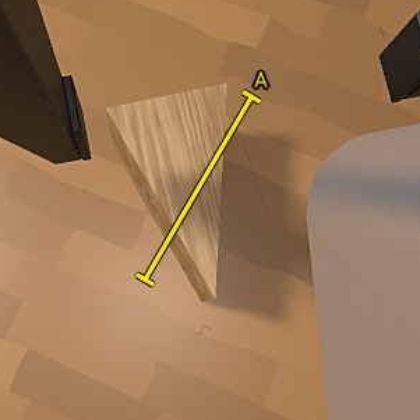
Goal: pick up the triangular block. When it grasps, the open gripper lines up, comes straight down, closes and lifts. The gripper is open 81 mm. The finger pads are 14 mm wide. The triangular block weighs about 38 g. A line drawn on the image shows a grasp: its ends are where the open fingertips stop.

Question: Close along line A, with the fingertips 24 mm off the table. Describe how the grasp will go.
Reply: It's held firmly, and lifts cleanly.
